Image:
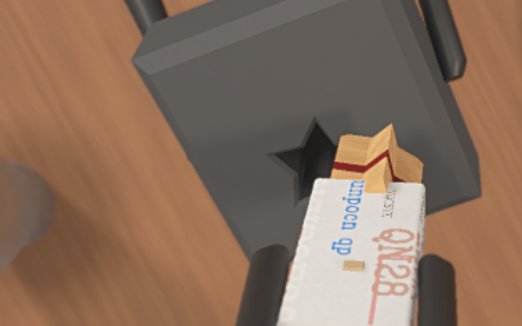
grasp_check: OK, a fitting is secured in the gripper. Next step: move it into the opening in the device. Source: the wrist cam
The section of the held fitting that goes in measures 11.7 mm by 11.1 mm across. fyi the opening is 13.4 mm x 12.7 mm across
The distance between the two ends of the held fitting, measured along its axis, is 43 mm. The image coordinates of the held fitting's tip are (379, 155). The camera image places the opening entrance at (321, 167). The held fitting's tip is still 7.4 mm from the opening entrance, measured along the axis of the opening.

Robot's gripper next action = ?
Swing the fitting's back end 2.8° right, pivoting on its leading end. Roll it 22.9° counterclockwise, as seen from its back end. Shift the fitting 7.8 mm left and 6.9 mm away from the camera. Then slide it straight in.
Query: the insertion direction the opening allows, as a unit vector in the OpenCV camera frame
[-0.05, -0.58, 0.82]
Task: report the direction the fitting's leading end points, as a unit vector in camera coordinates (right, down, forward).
[0.01, -0.60, 0.80]
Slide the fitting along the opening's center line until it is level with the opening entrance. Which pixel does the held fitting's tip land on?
(380, 132)
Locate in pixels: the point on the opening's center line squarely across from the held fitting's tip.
(317, 192)
